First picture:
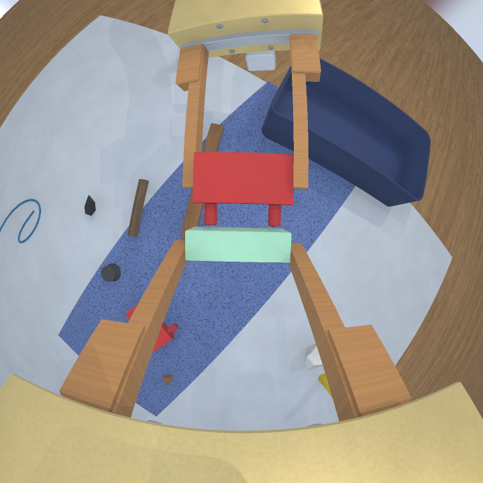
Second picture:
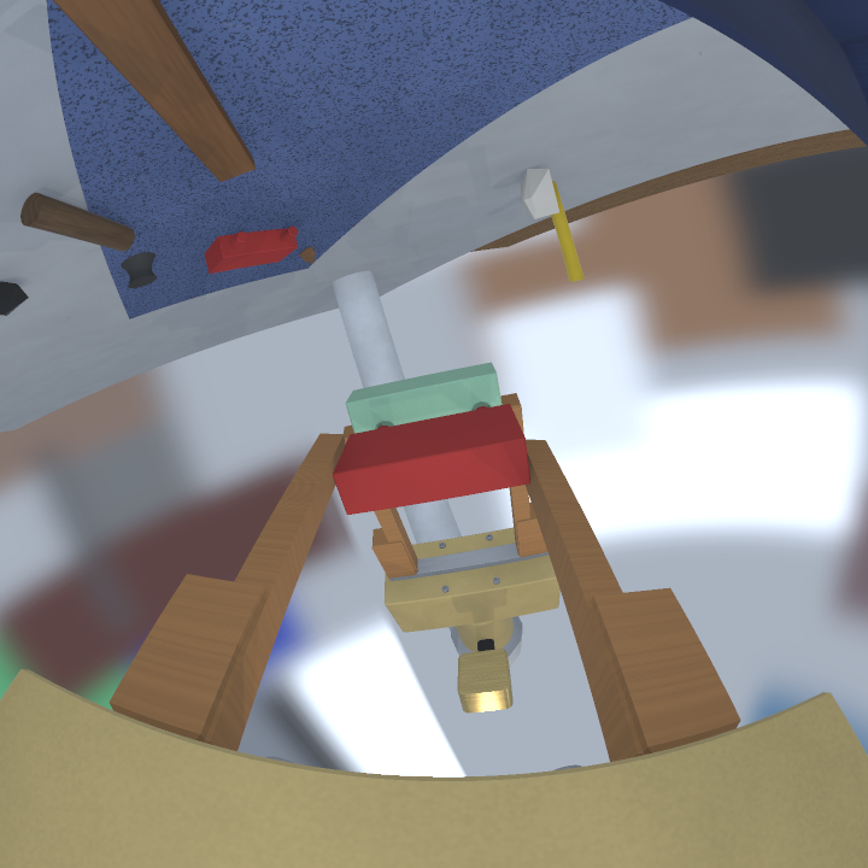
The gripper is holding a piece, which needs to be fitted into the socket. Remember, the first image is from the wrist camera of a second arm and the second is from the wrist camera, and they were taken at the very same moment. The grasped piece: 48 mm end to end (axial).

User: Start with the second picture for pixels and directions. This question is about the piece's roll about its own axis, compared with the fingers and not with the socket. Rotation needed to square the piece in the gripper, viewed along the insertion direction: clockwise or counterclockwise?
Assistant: Clockwise
